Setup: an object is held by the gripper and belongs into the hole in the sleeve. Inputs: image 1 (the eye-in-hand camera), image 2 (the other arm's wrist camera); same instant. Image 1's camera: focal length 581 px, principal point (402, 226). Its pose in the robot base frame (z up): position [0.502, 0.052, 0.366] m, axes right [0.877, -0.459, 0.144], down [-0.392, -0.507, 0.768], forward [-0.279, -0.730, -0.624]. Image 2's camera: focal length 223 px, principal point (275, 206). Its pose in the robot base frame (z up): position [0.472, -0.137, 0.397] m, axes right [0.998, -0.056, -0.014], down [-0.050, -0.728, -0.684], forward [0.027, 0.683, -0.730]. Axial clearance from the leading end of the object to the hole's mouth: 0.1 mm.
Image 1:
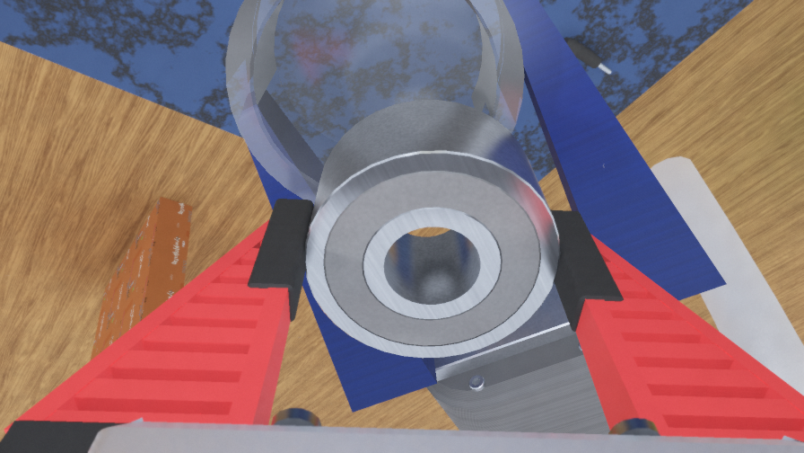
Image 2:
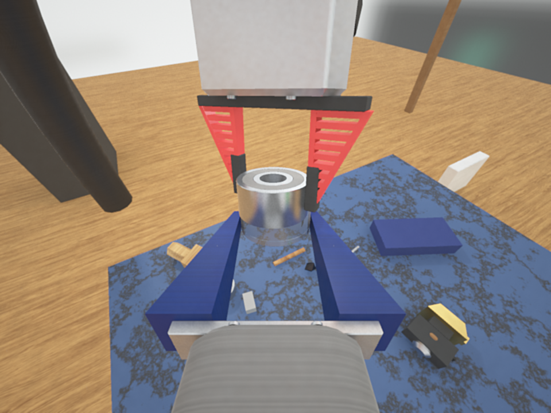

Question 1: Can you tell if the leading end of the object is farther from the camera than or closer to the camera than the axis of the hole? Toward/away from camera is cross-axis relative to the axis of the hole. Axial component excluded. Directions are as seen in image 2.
Closer
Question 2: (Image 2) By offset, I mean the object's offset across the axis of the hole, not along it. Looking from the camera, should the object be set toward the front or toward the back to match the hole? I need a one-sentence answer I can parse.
It should be set toward the back.
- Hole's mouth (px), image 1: (375, 93)
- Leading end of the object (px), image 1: (426, 202)
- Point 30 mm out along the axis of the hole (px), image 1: (369, 165)
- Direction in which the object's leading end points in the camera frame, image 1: [-0.01, -0.54, 0.84]
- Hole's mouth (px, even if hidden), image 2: (275, 194)
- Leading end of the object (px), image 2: (273, 210)
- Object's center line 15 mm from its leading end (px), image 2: (273, 189)
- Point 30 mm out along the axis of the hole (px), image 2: (275, 155)
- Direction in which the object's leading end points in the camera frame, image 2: [0.00, 0.89, 0.46]
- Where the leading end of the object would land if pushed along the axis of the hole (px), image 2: (273, 210)
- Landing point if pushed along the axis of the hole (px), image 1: (426, 202)
